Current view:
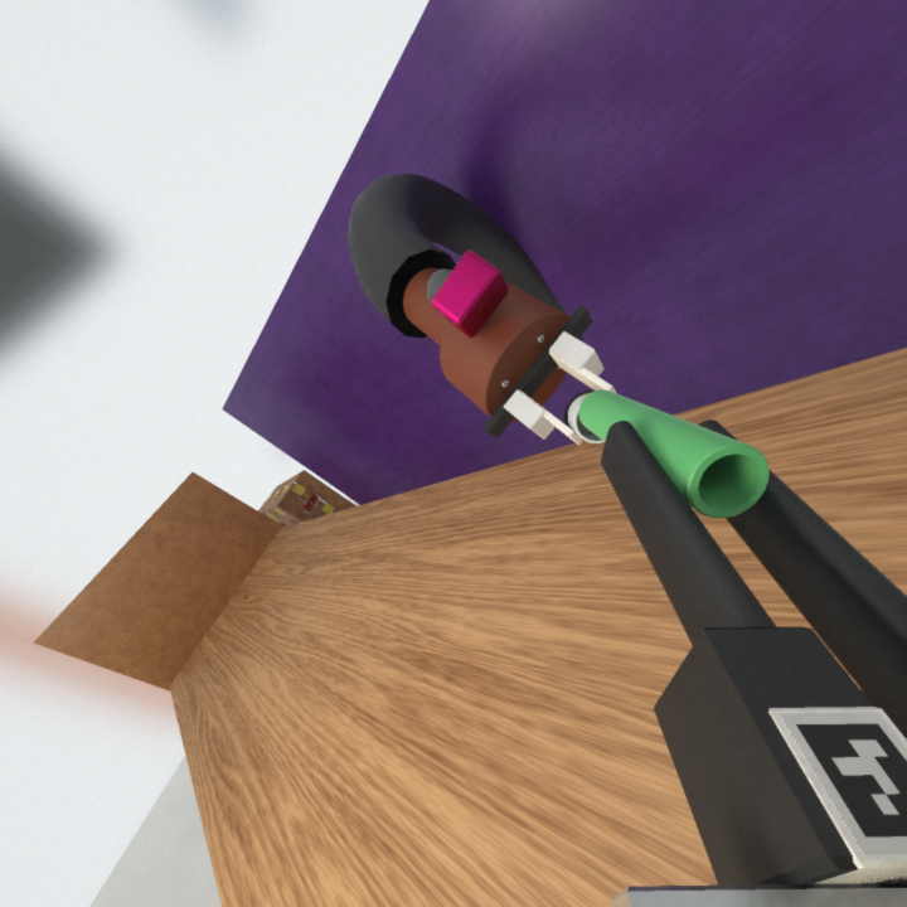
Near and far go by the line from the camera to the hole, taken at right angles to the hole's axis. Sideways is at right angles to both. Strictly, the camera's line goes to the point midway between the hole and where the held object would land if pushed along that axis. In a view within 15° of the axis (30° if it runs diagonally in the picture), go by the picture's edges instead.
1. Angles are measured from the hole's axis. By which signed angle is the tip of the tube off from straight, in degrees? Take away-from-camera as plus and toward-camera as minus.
-7°

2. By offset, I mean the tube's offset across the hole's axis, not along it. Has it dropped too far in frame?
No

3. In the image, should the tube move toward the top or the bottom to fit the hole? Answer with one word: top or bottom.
bottom
